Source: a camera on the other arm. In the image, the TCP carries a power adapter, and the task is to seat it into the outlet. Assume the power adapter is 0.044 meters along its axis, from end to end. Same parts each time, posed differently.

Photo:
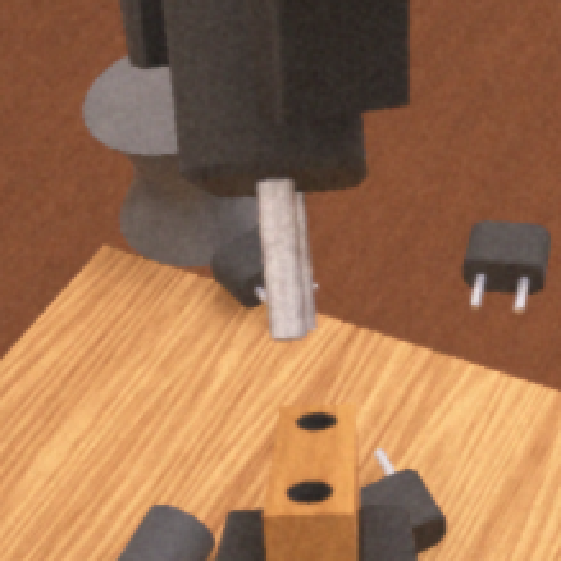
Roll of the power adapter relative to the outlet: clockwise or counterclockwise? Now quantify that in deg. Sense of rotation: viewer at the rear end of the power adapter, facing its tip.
0 degrees
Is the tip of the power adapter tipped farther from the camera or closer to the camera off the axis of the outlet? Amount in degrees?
closer, 19 degrees
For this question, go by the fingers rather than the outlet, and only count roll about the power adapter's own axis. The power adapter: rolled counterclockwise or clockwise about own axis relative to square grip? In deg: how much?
clockwise, 28 degrees
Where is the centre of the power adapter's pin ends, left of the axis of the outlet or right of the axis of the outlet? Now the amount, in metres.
left, 0.0012 m
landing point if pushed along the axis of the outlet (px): (303, 445)

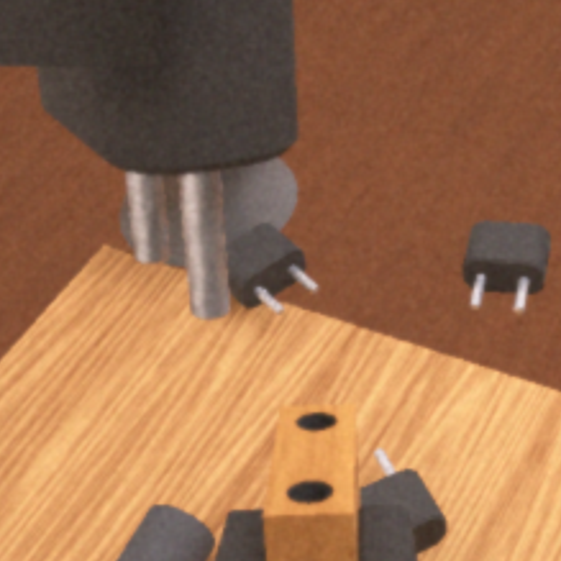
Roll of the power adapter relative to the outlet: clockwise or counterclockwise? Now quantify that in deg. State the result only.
counterclockwise, 29 degrees
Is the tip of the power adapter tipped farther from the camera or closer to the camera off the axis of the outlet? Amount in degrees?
farther, 3 degrees
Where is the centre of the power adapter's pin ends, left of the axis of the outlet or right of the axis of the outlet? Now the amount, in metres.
left, 0.0143 m
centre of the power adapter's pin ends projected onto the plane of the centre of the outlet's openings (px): (200, 461)

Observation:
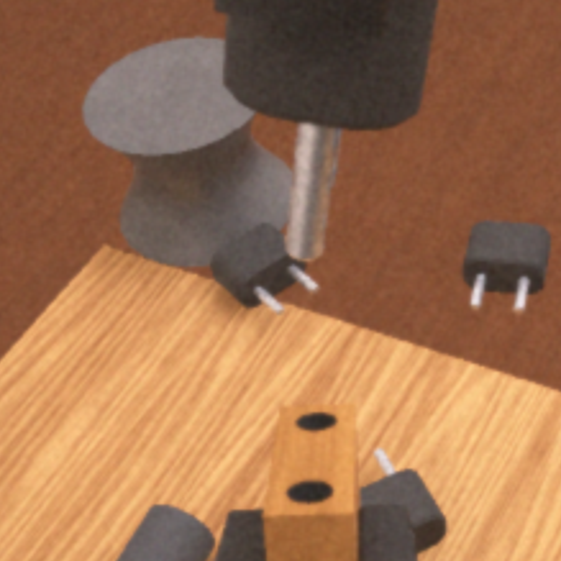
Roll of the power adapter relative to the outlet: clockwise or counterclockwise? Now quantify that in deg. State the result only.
clockwise, 2 degrees
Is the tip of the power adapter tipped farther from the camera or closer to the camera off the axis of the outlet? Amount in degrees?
farther, 10 degrees
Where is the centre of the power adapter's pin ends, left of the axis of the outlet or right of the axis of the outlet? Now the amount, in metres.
right, 0.0015 m
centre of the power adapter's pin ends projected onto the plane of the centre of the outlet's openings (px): (323, 427)

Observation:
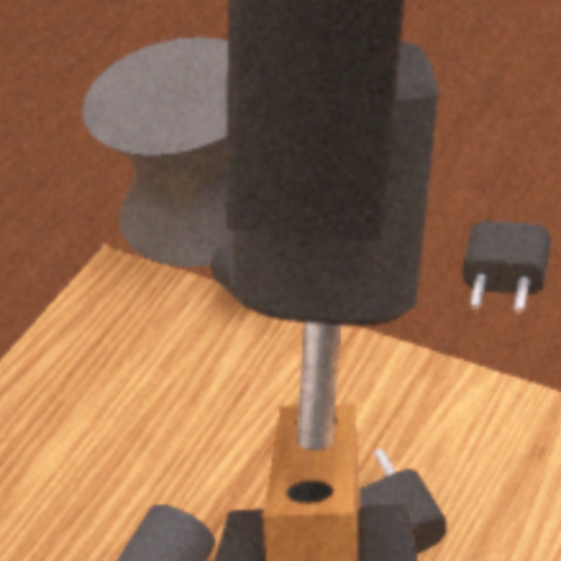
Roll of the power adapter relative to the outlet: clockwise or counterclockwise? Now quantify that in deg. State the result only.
0 degrees
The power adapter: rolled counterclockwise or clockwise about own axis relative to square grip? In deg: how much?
0 degrees
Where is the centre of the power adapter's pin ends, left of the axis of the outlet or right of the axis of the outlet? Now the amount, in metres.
right, 0.0009 m
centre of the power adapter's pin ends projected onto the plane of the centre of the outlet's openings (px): (319, 443)

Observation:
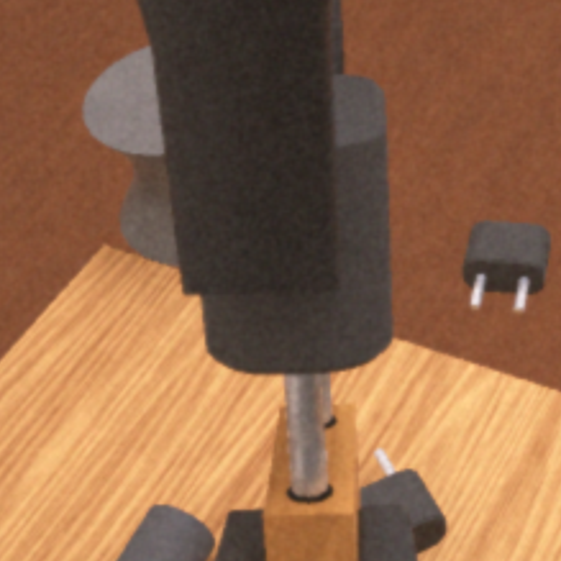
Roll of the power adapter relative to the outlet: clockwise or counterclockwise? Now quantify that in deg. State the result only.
0 degrees
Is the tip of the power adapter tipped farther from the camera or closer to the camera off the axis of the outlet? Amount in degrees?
0 degrees
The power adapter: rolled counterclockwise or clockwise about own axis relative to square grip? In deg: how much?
0 degrees
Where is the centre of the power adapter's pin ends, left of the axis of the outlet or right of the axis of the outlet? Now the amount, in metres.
0.0000 m
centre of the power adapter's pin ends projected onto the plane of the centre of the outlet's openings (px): (313, 454)

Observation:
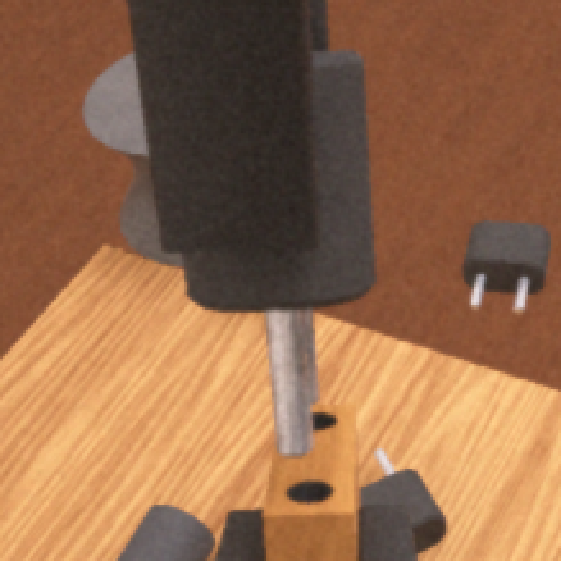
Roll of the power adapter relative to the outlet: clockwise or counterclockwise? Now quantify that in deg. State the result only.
counterclockwise, 1 degree
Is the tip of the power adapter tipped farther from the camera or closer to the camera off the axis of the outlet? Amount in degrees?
closer, 8 degrees
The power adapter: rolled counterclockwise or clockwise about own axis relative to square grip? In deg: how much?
counterclockwise, 1 degree
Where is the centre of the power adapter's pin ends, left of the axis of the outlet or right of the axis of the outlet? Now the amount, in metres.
left, 0.0015 m
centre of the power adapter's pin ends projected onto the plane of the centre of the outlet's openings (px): (302, 461)

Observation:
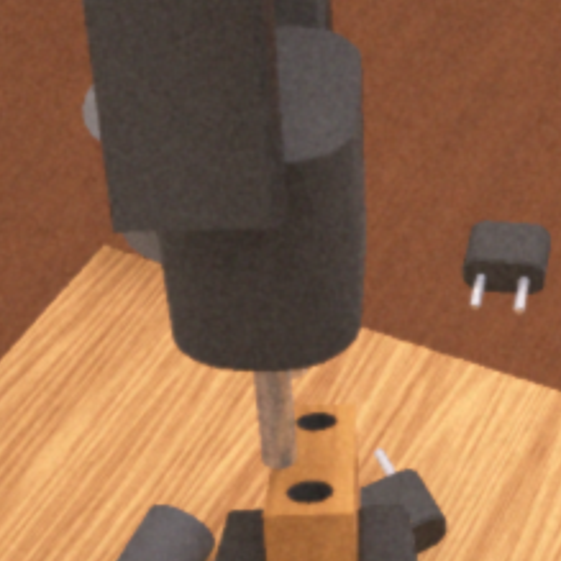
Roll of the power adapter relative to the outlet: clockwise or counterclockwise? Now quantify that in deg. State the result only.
clockwise, 2 degrees
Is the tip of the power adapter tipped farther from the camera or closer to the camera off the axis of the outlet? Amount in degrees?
farther, 11 degrees
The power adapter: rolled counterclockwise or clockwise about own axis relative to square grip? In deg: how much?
counterclockwise, 3 degrees
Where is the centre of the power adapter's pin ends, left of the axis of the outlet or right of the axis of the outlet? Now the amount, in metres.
left, 0.0031 m
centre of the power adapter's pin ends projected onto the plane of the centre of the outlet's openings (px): (288, 442)

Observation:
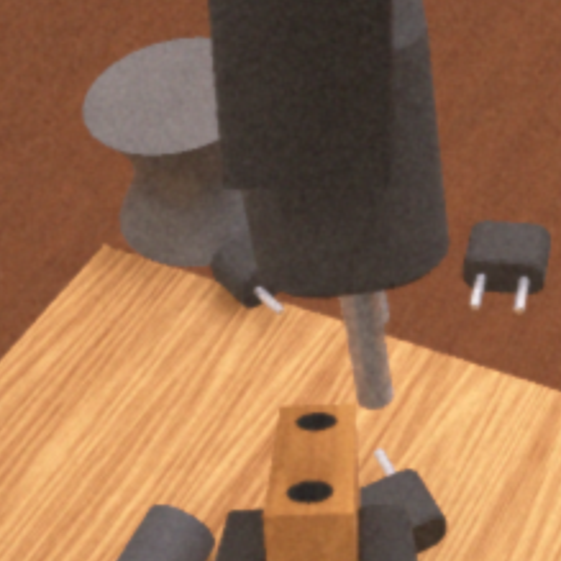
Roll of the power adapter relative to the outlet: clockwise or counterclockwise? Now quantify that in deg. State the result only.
0 degrees
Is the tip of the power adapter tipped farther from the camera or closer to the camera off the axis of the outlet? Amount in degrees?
farther, 8 degrees
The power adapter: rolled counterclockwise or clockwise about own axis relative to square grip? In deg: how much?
0 degrees
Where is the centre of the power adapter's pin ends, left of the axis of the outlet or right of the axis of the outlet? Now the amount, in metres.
right, 0.0083 m
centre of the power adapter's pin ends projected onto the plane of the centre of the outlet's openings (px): (377, 443)
